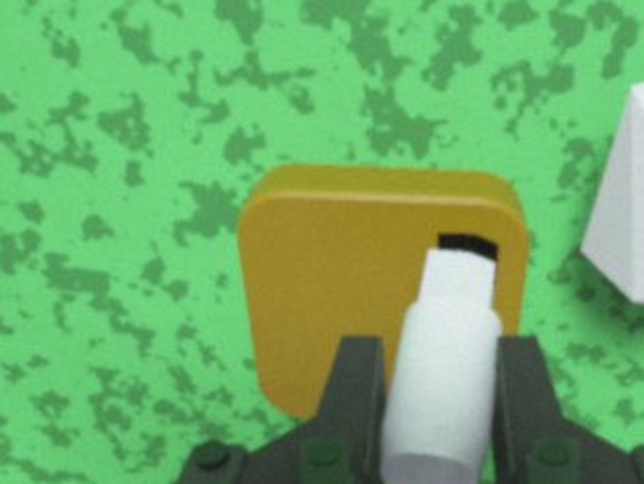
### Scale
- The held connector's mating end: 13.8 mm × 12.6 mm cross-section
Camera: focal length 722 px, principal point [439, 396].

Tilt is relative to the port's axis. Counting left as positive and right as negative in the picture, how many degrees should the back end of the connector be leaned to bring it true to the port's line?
-9°
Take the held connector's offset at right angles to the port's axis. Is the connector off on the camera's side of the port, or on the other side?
the camera's side
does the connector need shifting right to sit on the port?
yes
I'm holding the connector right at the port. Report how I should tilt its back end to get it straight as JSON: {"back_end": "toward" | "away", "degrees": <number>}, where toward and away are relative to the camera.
{"back_end": "toward", "degrees": 16}
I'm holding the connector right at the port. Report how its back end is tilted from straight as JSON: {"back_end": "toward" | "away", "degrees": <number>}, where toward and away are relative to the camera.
{"back_end": "away", "degrees": 16}
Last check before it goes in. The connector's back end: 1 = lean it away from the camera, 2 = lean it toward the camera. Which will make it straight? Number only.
2
